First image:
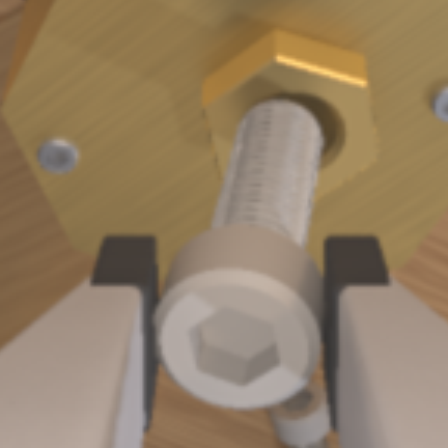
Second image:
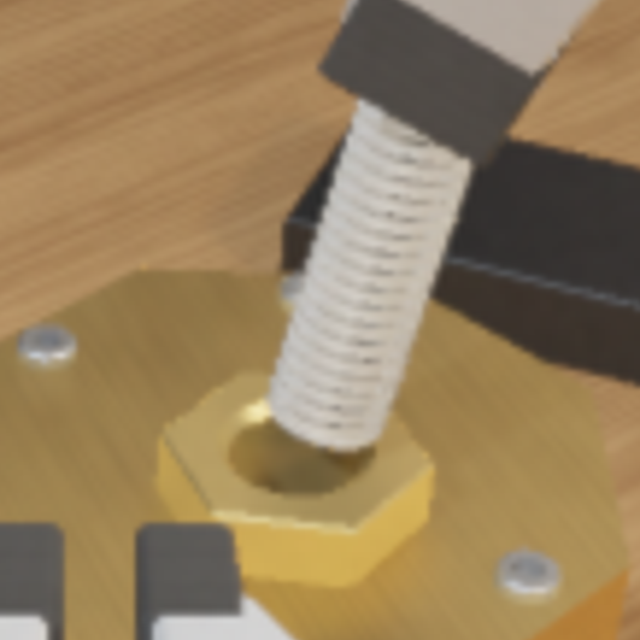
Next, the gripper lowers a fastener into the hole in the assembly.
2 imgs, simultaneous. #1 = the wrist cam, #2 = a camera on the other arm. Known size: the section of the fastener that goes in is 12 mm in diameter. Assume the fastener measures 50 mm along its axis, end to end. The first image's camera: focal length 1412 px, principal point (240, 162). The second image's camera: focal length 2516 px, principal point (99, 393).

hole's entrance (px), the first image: (292, 135)
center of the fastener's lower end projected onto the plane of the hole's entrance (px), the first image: (279, 123)
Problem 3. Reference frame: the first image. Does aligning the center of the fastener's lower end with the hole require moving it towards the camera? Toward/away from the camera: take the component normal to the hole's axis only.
no
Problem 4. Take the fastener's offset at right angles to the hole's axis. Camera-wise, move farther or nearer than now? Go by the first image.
Farther
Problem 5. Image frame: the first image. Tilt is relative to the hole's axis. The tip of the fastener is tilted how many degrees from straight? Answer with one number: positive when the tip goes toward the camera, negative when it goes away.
-10°
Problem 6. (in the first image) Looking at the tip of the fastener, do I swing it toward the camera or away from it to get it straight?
Toward
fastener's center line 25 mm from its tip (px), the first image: (259, 228)
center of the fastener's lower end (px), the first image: (279, 136)
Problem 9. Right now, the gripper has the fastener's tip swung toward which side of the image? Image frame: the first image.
Right
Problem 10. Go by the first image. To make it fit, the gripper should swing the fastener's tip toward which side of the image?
Left
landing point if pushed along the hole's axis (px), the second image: (321, 440)
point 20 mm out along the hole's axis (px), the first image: (296, 226)
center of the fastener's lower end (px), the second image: (323, 415)
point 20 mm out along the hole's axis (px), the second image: (311, 277)
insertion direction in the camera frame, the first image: [0.00, -0.61, 0.79]
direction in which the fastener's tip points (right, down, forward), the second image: [-0.22, 0.82, 0.54]
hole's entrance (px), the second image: (296, 446)
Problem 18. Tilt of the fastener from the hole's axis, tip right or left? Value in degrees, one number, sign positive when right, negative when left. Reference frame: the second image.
-11
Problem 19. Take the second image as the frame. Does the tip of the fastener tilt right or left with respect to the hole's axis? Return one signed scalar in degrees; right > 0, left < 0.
-11
